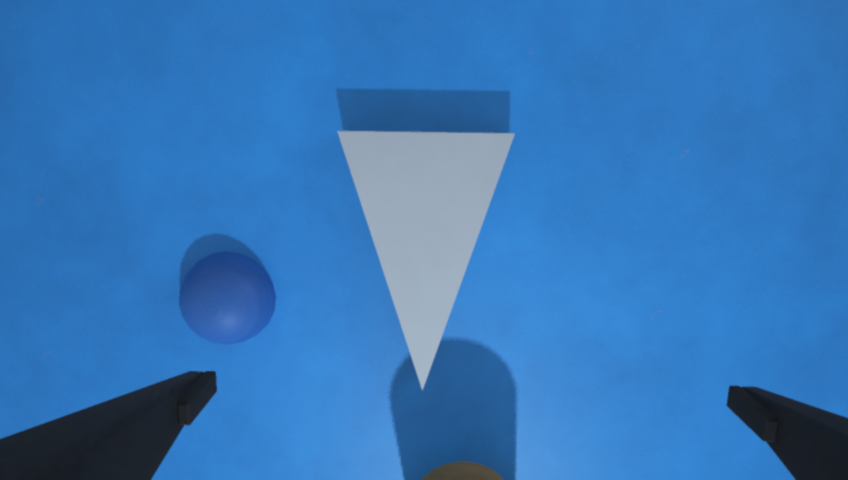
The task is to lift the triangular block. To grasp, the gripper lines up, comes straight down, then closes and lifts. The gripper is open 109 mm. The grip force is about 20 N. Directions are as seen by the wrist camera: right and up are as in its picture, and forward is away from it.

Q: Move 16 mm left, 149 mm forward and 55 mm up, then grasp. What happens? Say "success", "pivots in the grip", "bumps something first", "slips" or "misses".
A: success

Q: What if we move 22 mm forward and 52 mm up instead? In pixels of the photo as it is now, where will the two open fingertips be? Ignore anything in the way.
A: (247, 153) and (682, 164)

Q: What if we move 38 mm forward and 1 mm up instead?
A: (264, 343) and (656, 354)
